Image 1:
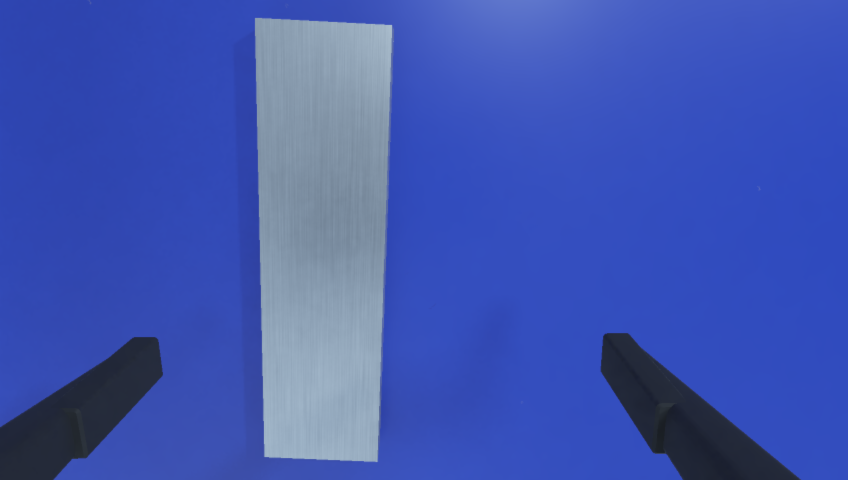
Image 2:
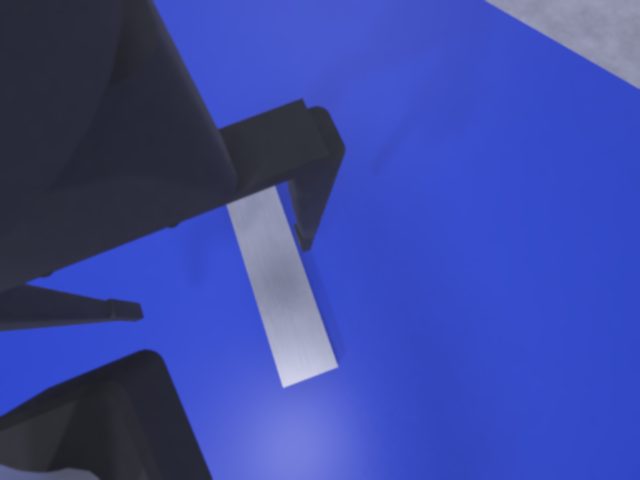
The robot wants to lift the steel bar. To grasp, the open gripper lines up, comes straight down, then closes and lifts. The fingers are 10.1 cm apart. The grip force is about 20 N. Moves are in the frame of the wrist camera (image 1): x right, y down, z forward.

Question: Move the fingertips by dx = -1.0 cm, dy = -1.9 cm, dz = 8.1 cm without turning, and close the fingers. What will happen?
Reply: It's held firmly, and lifts cleanly.
